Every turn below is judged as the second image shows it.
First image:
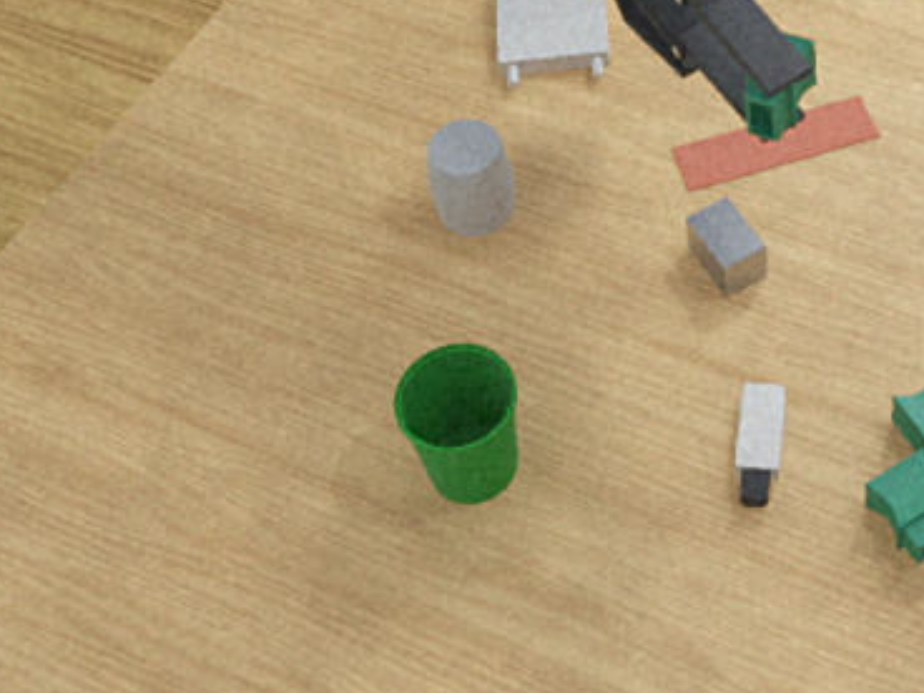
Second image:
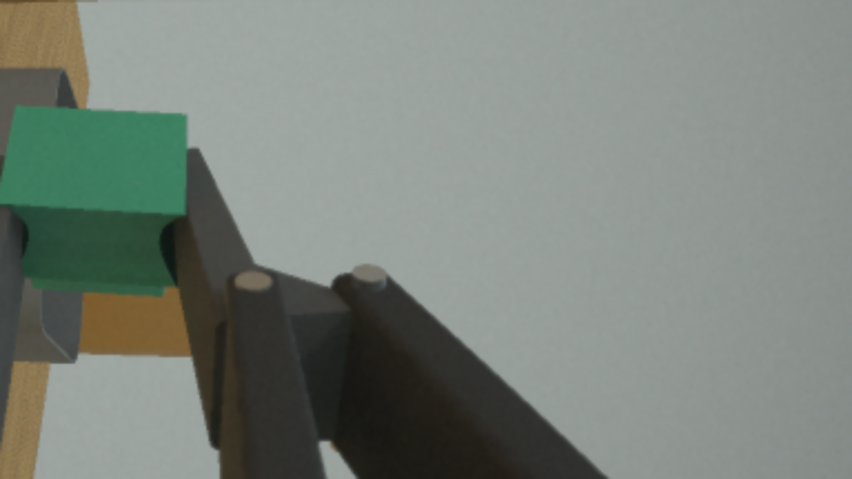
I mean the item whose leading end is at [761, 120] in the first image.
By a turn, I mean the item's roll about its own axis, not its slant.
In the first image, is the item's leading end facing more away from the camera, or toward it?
toward

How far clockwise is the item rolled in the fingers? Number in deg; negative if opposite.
7

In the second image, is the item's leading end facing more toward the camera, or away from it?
away

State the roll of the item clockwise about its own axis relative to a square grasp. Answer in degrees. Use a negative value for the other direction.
7
